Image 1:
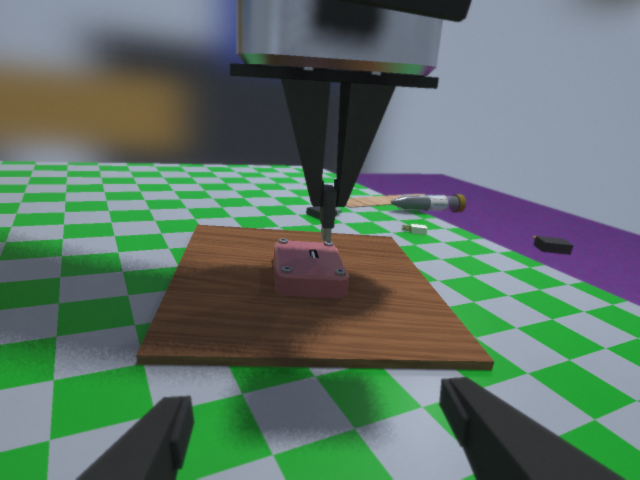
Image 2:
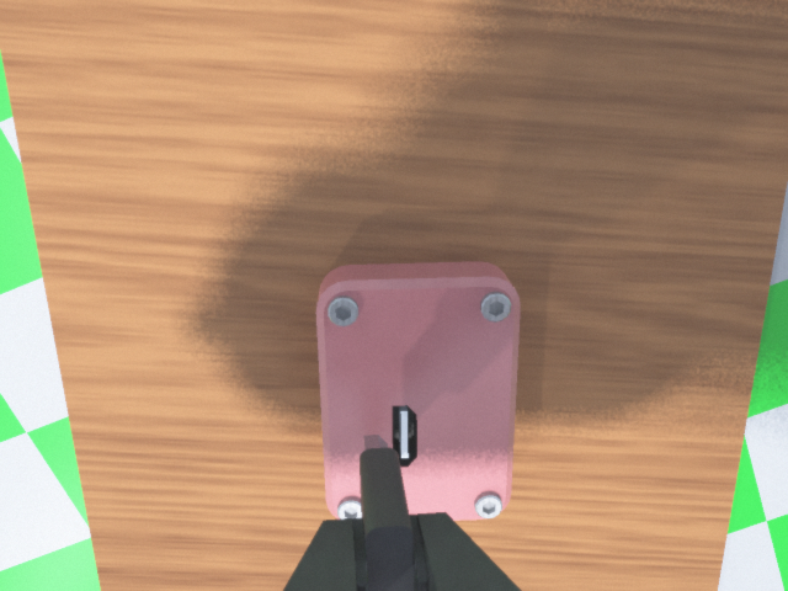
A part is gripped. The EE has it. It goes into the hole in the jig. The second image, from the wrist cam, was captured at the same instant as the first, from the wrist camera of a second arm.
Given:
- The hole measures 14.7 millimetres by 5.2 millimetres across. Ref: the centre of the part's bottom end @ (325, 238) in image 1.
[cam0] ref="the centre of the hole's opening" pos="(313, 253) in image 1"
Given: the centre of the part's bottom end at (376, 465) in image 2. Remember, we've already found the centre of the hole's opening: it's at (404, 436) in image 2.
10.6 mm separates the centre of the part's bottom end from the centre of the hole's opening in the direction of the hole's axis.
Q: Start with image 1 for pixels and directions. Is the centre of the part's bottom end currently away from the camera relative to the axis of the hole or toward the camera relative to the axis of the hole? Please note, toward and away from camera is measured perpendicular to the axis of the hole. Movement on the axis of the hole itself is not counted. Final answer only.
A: away
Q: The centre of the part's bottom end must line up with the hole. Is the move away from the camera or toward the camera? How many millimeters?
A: toward, 0.8 mm
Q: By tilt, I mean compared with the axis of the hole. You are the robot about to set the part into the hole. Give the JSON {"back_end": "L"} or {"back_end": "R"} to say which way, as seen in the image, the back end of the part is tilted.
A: {"back_end": "L"}
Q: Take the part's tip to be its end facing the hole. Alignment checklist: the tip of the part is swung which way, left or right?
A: right
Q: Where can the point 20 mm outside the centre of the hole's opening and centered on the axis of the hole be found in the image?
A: (317, 222)
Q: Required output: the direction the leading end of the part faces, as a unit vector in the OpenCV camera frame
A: [-0.06, 0.94, 0.33]
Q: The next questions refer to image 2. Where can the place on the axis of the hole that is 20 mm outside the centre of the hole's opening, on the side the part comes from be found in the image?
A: (411, 494)
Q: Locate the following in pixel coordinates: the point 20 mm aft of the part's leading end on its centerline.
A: (384, 533)
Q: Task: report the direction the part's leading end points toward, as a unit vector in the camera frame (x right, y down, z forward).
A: [-0.08, -0.32, 0.95]
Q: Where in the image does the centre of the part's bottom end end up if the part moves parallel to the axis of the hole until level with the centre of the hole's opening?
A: (375, 436)
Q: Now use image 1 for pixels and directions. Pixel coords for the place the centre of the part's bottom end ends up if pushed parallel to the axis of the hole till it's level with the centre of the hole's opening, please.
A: (323, 254)
